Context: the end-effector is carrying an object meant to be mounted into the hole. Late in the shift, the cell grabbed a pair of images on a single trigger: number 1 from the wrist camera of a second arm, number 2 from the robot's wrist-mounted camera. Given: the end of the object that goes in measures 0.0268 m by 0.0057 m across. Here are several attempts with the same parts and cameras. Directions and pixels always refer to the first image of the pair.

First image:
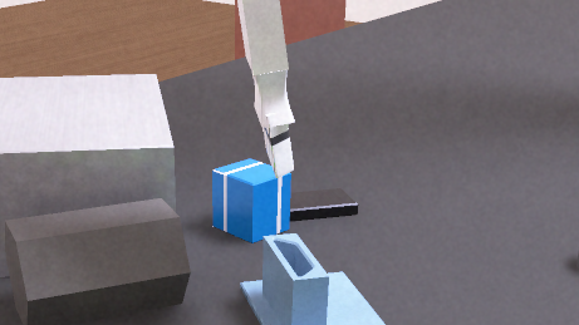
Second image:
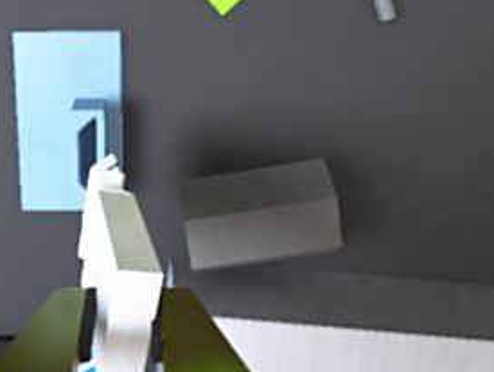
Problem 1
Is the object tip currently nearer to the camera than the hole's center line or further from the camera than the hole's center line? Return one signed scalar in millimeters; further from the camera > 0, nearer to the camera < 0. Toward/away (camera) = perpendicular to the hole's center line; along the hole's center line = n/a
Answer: 1.1

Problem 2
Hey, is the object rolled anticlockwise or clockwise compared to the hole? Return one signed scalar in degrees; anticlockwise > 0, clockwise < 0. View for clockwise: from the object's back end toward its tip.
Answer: -10

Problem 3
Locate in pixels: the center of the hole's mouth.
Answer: (294, 255)

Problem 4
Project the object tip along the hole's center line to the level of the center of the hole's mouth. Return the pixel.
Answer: (278, 253)

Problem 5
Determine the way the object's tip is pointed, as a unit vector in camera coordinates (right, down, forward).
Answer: [0.15, 0.88, 0.45]

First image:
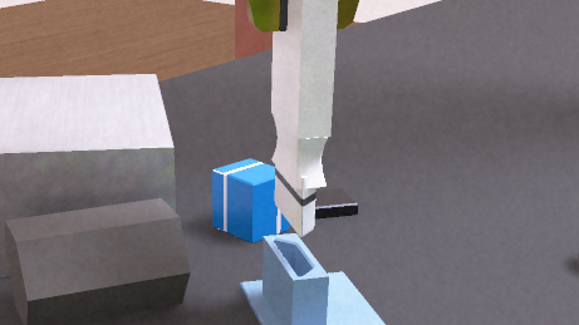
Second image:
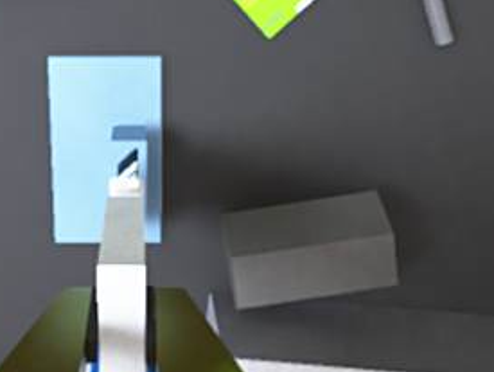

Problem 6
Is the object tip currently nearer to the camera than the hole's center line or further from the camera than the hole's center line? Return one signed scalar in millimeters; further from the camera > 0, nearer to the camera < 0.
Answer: 0.0

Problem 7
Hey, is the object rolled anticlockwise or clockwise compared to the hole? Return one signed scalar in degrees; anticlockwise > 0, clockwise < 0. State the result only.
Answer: 0

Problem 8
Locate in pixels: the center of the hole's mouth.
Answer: (294, 255)

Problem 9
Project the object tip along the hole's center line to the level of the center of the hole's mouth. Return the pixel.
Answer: (294, 255)

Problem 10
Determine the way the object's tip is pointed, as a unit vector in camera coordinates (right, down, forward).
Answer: [-0.01, 0.88, 0.48]

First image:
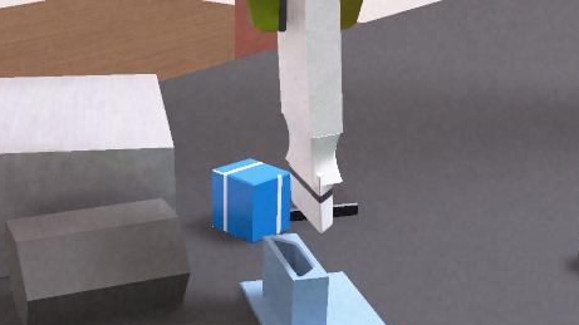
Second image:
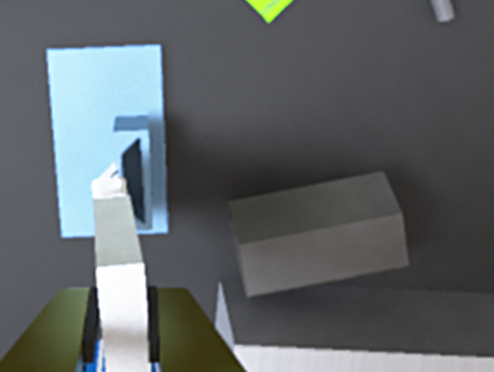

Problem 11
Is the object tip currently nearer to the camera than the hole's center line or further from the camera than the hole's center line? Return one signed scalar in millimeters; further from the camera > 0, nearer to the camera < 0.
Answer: 5.2

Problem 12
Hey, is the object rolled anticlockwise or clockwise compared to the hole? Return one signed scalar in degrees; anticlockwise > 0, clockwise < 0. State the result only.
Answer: 1

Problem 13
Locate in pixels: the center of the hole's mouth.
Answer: (294, 255)

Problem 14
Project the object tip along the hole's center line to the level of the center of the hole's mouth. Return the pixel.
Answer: (312, 248)

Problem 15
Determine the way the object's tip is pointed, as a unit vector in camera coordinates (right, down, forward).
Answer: [0.07, 0.87, 0.49]

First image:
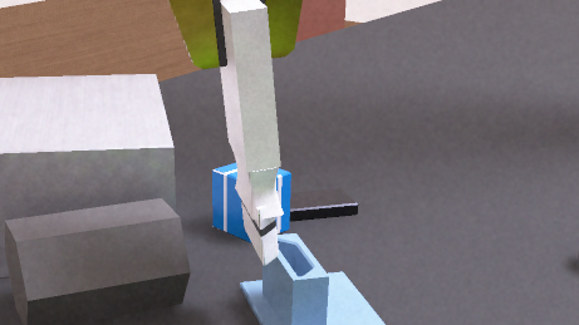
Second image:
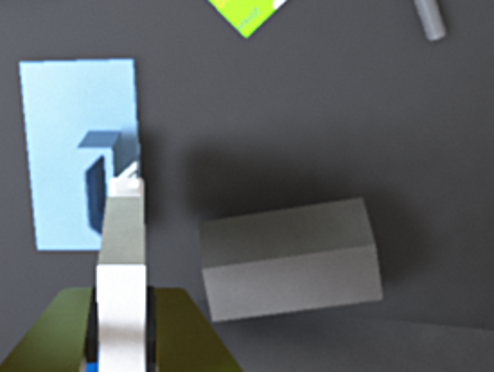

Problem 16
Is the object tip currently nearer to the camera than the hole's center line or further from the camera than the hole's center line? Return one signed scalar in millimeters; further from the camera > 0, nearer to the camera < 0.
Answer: -2.8

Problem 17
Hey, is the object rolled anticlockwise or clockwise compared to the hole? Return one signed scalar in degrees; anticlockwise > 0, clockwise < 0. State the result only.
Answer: -2

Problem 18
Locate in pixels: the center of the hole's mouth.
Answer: (294, 255)

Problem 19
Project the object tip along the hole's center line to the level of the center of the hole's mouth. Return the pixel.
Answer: (262, 258)

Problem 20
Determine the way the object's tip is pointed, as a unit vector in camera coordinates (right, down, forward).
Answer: [0.10, 0.86, 0.51]

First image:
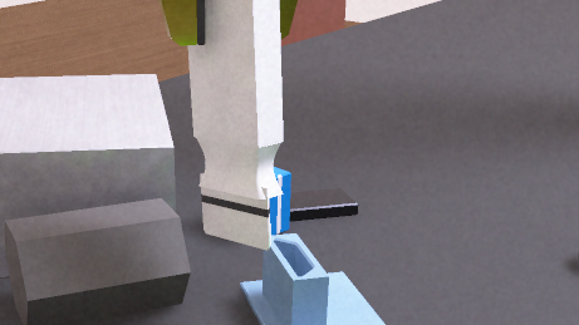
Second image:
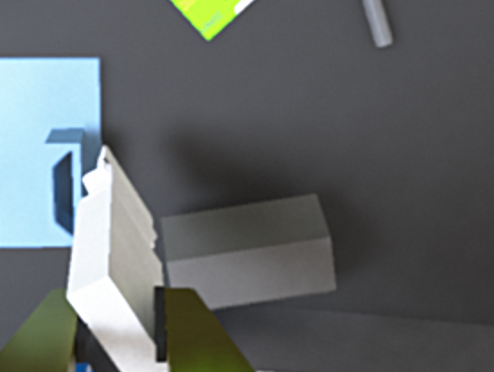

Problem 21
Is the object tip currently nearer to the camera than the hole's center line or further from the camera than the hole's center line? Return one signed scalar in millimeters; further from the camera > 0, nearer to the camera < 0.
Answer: -10.7

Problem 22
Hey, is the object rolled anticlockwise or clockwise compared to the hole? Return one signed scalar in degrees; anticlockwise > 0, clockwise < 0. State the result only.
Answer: 29

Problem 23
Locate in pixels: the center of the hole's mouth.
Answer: (294, 255)

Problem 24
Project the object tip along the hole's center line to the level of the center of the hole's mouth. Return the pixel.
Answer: (242, 269)

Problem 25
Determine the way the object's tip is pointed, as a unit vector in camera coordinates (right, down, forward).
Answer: [0.04, 0.93, 0.37]
